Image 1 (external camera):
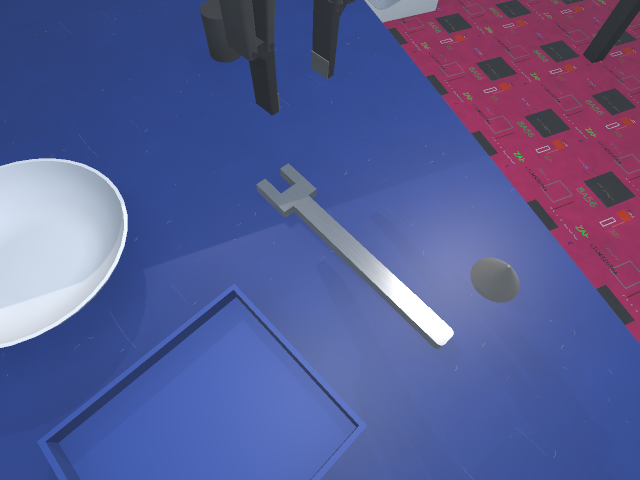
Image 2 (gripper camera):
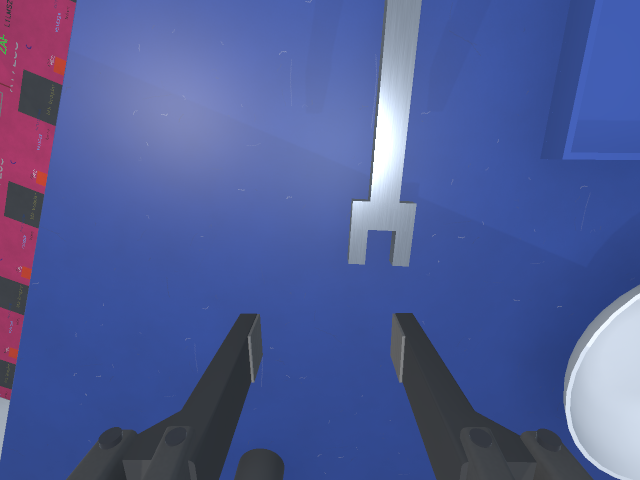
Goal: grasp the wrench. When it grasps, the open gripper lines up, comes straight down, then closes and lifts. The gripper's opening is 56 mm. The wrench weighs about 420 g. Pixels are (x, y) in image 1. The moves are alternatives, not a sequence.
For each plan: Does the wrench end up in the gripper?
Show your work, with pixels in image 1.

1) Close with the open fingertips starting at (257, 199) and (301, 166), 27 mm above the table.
Way in: clear.
Between the pads: nothing. They close 16 mm short of it.
Answer: No.

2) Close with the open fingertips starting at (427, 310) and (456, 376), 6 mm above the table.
Way in: a finger hits the wrench at (418, 310).
Answer: No.

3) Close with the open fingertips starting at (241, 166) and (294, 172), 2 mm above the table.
Way in: a finger hits the wrench at (293, 174).
Answer: No.
